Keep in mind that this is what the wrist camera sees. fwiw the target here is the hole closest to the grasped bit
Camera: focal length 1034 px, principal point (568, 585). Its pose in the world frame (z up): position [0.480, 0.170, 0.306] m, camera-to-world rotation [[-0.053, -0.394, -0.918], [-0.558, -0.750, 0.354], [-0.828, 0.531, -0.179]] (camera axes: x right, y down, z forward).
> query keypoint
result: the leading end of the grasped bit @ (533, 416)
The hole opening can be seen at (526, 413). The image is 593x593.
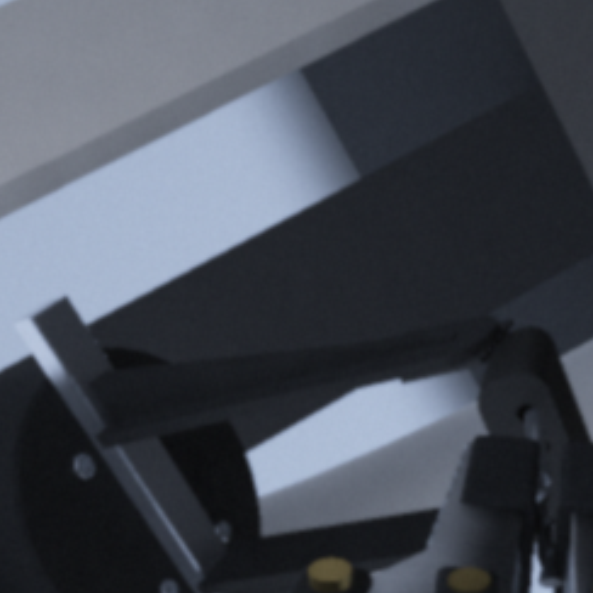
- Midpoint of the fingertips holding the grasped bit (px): (547, 506)
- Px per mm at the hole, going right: 5.8
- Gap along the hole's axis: 2.4 mm
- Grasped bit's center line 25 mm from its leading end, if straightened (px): (526, 487)
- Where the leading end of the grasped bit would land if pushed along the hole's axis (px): (534, 410)
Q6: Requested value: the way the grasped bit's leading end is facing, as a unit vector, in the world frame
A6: [-0.53, 0.75, -0.39]
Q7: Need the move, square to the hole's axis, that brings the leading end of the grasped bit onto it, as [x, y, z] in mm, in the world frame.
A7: [-0.4, 0.6, 1.4]
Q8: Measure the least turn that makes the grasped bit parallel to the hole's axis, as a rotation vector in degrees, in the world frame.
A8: [-4, -2, 2]
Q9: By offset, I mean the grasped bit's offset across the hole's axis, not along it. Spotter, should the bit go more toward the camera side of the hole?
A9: No
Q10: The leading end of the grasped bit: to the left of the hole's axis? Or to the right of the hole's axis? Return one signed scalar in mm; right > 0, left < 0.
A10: 1.4
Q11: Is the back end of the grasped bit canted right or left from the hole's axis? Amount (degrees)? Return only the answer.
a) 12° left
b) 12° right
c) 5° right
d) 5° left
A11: c
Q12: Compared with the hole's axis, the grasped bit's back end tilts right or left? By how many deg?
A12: 5° right
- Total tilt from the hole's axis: 5°
